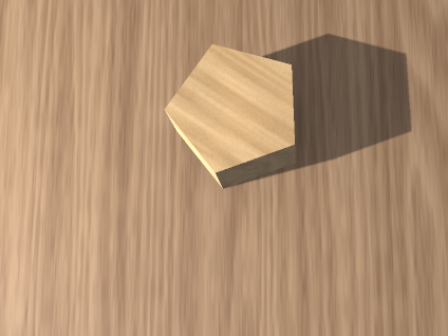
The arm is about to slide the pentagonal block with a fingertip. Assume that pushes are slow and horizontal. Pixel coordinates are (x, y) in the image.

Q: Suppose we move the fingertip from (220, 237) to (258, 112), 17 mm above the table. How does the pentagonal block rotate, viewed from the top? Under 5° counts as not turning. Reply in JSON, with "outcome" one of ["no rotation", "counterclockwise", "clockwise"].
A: {"outcome": "counterclockwise"}
